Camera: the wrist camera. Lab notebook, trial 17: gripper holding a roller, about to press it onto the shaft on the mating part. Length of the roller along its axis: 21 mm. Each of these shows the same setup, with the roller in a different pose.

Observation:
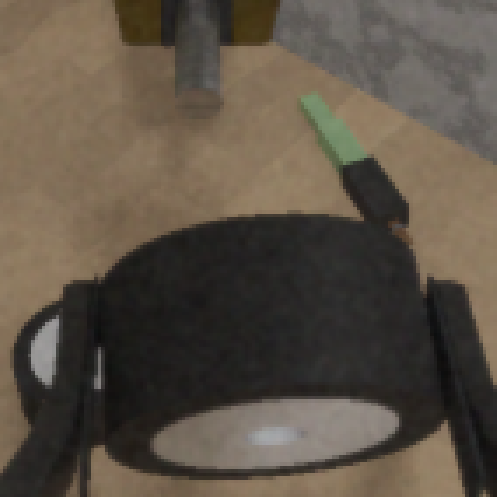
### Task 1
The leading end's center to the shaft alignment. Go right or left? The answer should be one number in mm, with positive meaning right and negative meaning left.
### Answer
-7.3
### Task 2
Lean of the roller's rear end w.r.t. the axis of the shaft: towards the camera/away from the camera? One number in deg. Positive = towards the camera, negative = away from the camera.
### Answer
-11
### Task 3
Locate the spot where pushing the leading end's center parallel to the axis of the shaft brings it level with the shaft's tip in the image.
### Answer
[246, 91]

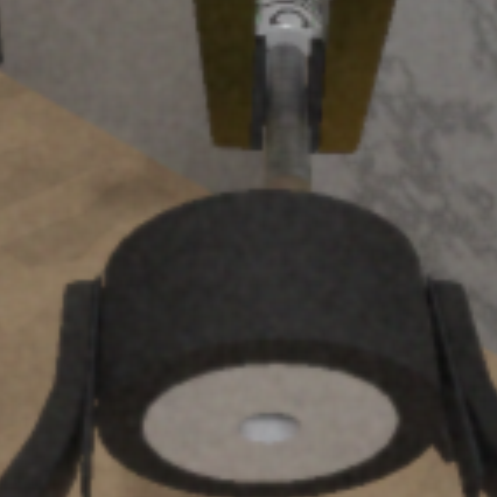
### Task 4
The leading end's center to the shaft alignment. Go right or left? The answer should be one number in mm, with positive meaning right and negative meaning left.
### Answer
3.9
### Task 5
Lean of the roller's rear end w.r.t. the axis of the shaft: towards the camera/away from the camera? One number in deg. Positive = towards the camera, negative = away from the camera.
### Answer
-13
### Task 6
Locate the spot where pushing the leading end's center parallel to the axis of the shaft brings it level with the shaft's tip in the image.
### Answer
[261, 151]
